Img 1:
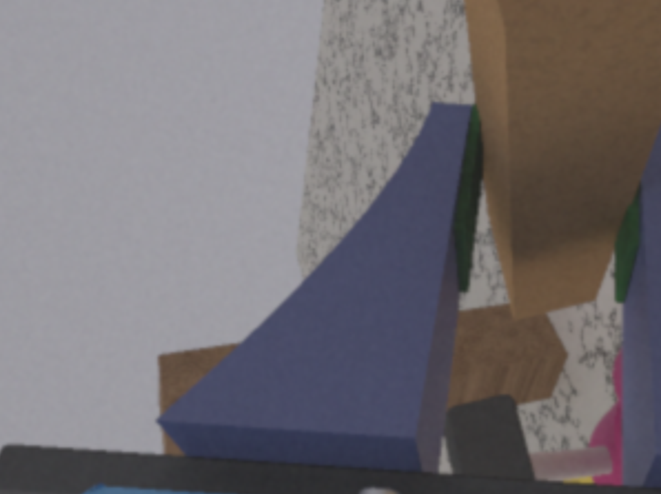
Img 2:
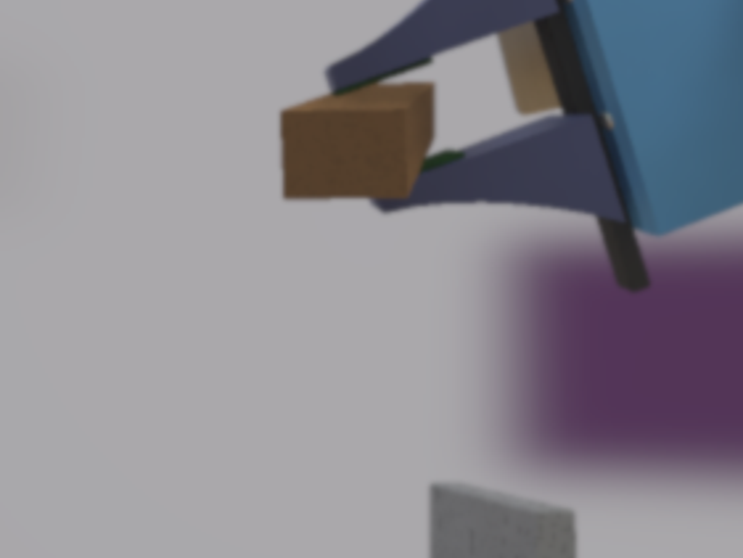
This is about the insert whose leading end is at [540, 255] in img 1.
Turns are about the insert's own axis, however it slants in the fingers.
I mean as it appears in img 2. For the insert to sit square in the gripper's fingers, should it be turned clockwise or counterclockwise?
Counterclockwise
